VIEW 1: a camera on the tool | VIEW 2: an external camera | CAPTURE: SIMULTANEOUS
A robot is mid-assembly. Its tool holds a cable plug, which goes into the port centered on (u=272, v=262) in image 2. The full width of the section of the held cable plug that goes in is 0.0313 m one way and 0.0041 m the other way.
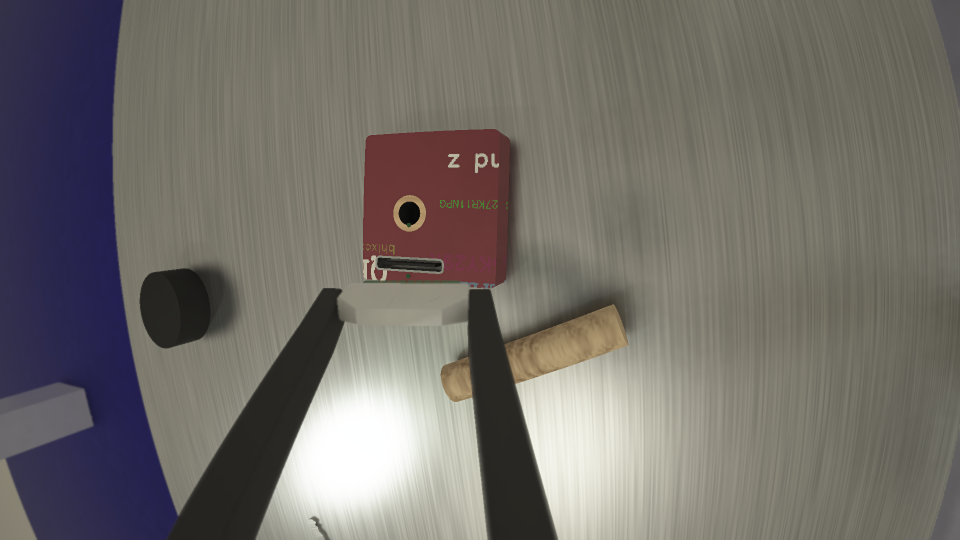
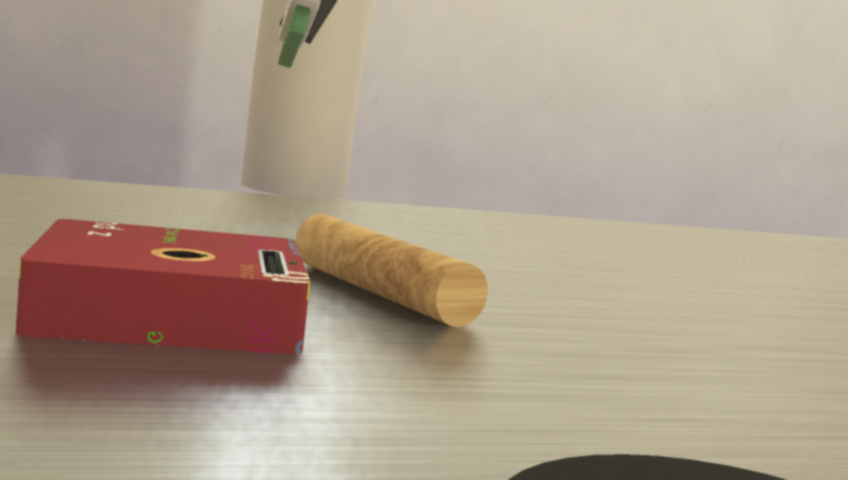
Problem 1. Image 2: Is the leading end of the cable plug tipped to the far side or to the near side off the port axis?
near side
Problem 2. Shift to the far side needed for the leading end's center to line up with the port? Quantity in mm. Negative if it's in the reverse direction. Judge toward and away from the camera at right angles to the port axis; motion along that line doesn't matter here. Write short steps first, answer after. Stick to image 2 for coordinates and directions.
Image 2: leading end at (290, 50), port at (272, 262)
Image 1: leading end at (411, 286), port at (408, 264)
Let g be the gap along the axis, d the offset away from image 2's camera, and s the offset to the right in image 2
s ≈ -0.9 mm
In image 2 it looks 58.5 mm out along the axis: 0.98 g + 0.18 d = 58.5
In image 1 it looks 0.4 mm out along the axis: 0.45 g - 0.86 d + 0.26 s = 0.4
Solving: g = 54.6 mm, d = 27.8 mm
Answer: -27.8
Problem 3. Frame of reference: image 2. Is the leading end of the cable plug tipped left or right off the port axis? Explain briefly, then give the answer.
Leading end at (290, 50)
10 mm back along its center line: (299, 17)
If it were straight, that would be at (293, 13)
The difference has a component of 5.7 px right
At about 3.66 px/mm, that's 5.7 / 3.66 = 1.6 mm
Its rear end leans asin(1.6 / 10) = 9° that way, so its leading end points left
Answer: left
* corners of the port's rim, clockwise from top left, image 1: (377, 257), (441, 261), (441, 272), (377, 267)
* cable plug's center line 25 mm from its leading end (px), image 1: (399, 315)
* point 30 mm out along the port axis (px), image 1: (374, 271)
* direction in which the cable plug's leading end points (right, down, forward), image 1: [0.00, -0.28, 0.96]
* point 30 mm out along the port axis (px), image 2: (284, 146)
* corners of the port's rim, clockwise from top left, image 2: (261, 250), (278, 251), (285, 275), (265, 273)
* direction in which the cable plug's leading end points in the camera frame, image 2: [-0.23, 0.96, -0.19]
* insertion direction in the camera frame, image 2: [-0.12, 0.98, 0.15]
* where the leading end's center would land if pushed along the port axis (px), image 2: (271, 243)
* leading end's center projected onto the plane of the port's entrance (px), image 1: (467, 269)
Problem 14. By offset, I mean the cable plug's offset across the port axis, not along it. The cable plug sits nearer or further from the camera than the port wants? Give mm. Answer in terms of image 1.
Nearer, 26.6 mm.
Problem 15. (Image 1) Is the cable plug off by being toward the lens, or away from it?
Toward the lens, 26.6 mm.
